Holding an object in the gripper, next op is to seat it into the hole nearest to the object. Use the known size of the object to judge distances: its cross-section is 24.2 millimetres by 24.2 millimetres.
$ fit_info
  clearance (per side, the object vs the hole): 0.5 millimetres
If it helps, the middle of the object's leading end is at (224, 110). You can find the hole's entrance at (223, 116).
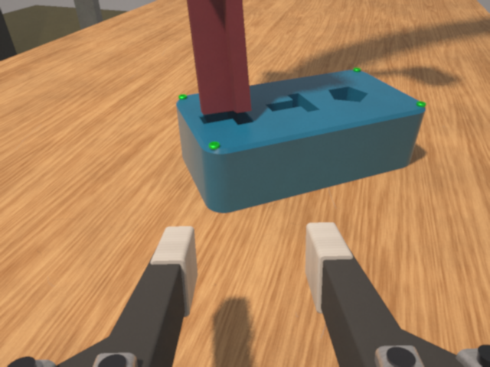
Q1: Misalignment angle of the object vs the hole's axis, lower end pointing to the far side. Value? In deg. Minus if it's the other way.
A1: -15
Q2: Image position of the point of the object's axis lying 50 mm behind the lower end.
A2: (213, 9)
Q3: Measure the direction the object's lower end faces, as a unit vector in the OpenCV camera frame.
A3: [0.09, 0.93, 0.36]
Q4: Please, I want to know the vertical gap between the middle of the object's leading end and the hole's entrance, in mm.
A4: 3.3 mm
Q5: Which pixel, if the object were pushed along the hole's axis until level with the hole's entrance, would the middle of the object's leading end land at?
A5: (224, 115)
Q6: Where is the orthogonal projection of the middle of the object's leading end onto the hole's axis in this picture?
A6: (223, 110)
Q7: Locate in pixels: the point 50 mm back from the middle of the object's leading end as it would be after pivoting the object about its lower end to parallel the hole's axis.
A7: (220, 11)
